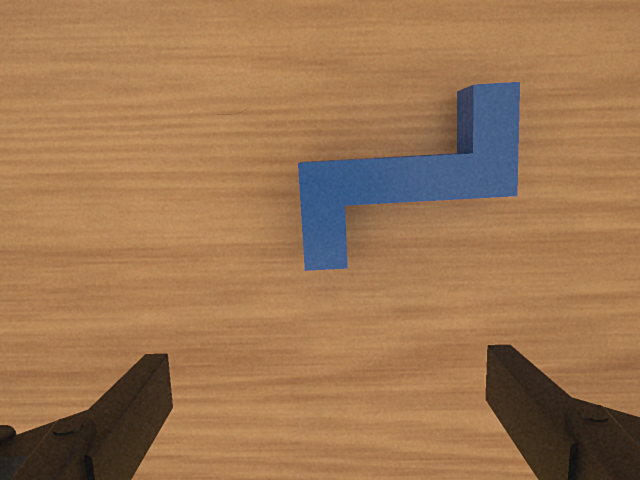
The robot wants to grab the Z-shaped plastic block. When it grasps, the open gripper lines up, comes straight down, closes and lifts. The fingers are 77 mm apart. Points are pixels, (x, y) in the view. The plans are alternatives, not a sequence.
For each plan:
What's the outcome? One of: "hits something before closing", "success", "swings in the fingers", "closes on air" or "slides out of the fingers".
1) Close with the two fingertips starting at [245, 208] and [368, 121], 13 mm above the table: slides out of the fingers
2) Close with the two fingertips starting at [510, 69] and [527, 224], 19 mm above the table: slides out of the fingers
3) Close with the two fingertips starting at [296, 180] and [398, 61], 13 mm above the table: hits something before closing
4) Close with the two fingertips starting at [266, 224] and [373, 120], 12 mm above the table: slides out of the fingers
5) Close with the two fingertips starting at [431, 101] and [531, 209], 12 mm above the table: success
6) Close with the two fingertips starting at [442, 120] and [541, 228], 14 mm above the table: success
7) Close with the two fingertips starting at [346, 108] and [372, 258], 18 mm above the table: success
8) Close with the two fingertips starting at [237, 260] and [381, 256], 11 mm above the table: success
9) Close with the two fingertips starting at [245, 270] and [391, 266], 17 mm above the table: success
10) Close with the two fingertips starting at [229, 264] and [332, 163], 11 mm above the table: hits something before closing
